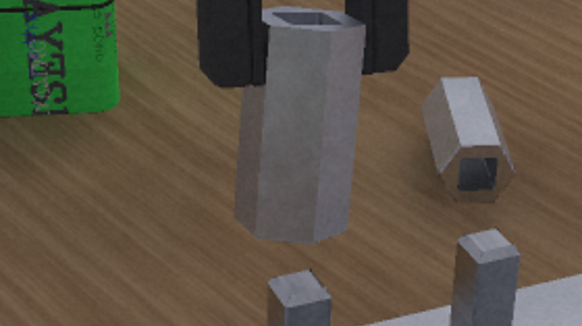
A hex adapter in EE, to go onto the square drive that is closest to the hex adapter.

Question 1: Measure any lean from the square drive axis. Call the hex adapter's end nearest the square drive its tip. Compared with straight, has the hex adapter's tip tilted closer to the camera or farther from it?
Closer to the camera.
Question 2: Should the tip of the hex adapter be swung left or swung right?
It should be swung right.
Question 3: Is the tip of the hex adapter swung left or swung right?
It's swung left.
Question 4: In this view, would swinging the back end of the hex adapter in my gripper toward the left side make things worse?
No
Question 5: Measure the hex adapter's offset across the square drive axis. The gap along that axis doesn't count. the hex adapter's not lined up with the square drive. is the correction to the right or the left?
to the right
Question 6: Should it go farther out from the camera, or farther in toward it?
Farther in toward the camera, 1 mm.
